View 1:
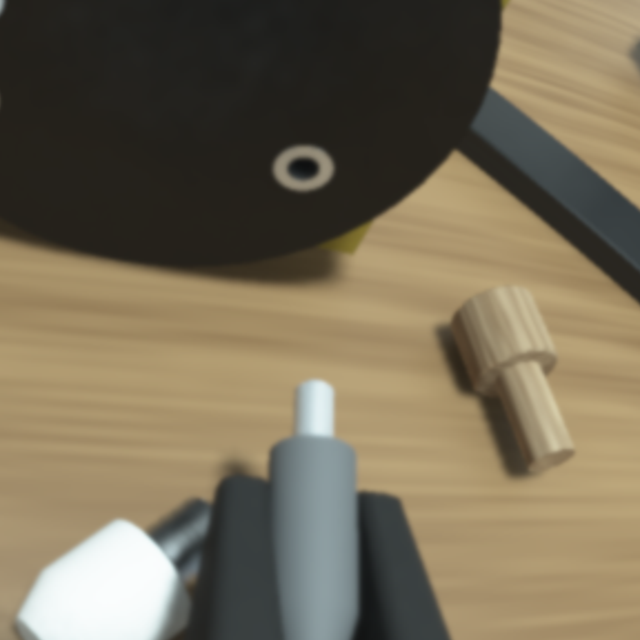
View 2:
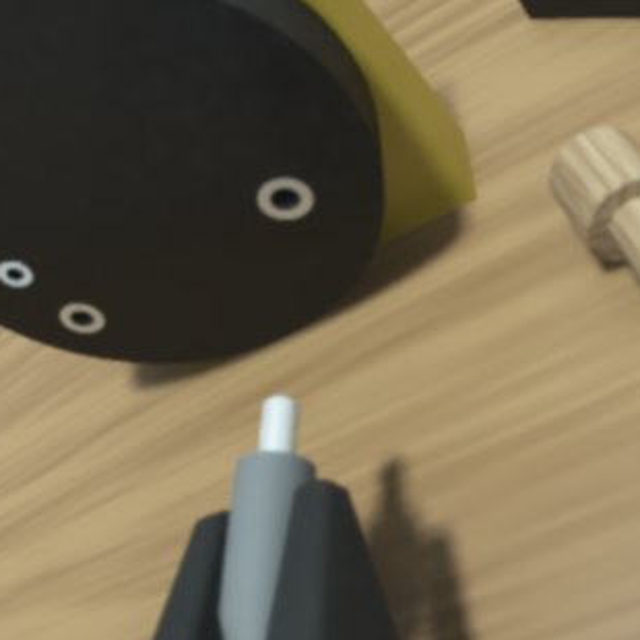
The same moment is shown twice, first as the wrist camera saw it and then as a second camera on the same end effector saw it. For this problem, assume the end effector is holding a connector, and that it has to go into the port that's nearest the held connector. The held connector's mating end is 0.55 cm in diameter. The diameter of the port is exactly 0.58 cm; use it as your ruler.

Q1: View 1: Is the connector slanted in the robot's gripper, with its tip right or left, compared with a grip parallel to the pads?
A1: right

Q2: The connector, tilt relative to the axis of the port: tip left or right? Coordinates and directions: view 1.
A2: right

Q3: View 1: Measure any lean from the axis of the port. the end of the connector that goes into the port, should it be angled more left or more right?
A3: left

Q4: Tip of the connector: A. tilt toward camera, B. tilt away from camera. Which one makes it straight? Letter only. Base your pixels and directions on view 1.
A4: A

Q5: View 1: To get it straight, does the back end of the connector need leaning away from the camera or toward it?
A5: Away from the camera
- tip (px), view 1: (314, 387)
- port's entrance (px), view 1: (303, 168)
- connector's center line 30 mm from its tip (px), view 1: (310, 592)
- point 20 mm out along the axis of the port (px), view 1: (305, 255)
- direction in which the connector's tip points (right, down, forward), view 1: [-0.03, -0.83, 0.56]
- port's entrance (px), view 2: (285, 199)
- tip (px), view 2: (282, 402)
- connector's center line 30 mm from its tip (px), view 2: (265, 599)
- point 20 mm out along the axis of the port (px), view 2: (281, 280)
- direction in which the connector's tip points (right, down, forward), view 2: [0.04, -0.86, 0.50]
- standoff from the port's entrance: 44.1 mm
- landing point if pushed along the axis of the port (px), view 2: (289, 197)
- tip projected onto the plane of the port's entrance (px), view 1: (307, 170)

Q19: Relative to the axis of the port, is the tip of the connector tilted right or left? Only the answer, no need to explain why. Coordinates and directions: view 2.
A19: right
